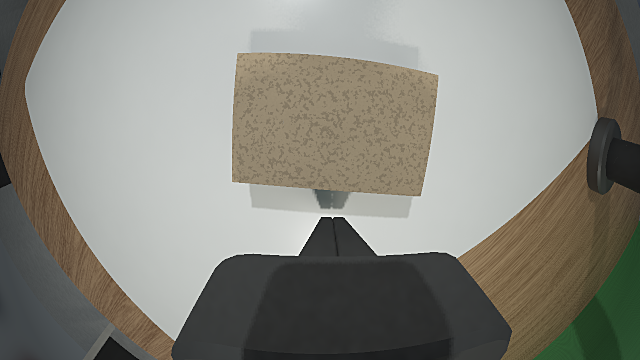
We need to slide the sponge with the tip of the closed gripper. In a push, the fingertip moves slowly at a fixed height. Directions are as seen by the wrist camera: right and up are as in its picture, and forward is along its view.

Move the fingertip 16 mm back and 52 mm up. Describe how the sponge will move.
It slides along with almost no turn.

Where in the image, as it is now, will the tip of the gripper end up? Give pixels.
(334, 126)

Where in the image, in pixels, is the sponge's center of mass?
(333, 123)

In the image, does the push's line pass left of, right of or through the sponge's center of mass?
Through it

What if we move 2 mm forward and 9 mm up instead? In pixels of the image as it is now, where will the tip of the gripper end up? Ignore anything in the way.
(332, 205)
